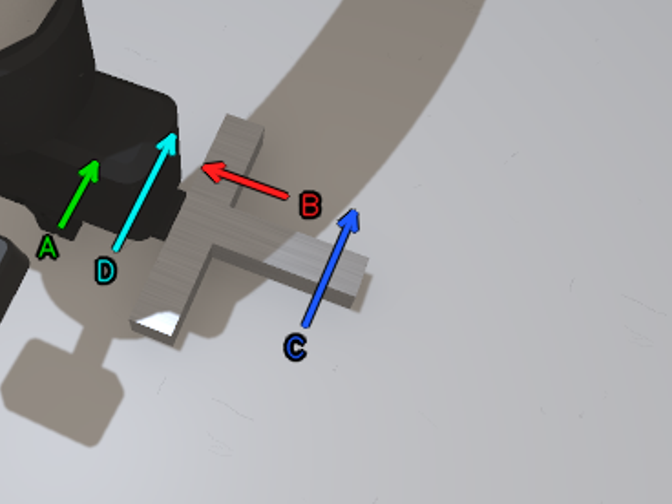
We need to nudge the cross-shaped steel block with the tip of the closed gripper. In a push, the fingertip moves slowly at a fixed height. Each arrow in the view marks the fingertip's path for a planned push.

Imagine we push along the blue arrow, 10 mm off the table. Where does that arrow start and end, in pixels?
From [305, 325] to [353, 213]

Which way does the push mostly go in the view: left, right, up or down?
up

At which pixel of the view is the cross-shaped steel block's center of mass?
[200, 224]

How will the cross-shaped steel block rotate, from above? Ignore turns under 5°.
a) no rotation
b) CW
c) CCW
c
